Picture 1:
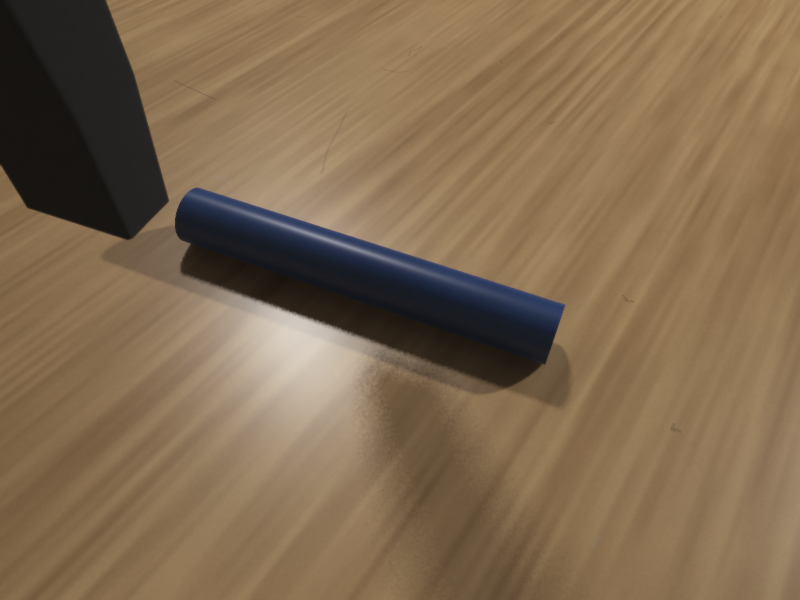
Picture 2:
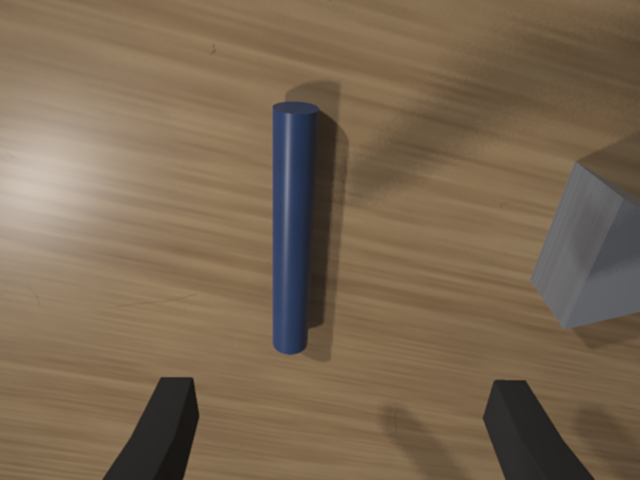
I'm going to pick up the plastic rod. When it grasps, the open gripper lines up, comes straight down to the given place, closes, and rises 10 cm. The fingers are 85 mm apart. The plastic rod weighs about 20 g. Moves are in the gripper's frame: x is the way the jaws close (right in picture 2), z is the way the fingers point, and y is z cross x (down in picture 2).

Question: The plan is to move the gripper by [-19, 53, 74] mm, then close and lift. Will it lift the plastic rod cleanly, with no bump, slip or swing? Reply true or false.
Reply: false

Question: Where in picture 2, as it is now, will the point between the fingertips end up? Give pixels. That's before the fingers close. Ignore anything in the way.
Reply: [291, 351]

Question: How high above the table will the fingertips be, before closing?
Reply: 3 mm

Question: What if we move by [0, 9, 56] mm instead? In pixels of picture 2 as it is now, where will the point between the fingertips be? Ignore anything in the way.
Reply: [334, 303]
